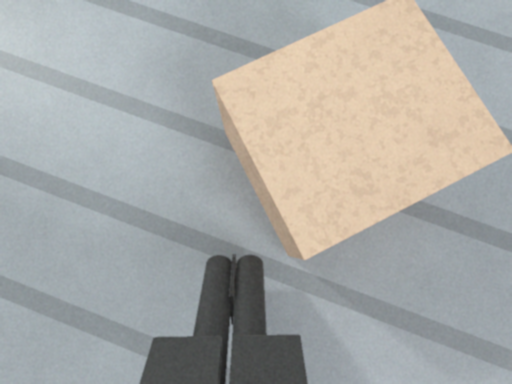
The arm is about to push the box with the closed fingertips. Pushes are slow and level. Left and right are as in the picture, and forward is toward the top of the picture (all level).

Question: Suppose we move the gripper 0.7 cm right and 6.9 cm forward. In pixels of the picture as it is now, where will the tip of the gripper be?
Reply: (250, 132)

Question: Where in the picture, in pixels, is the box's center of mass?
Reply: (340, 140)

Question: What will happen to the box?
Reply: It slides, and turns clockwise by about 15° (seen from above).

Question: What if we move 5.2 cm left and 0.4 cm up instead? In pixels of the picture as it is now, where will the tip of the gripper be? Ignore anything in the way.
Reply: (124, 268)

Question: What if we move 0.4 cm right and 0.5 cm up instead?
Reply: (243, 268)

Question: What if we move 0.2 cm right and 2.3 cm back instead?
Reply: (238, 318)
